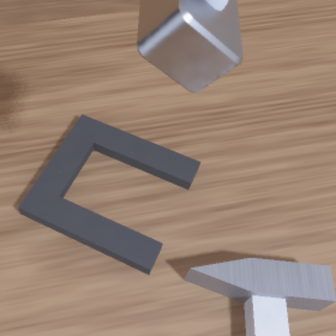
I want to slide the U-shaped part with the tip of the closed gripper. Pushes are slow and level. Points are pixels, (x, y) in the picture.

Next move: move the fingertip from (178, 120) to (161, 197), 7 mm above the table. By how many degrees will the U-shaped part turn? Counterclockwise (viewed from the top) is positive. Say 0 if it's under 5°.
-30
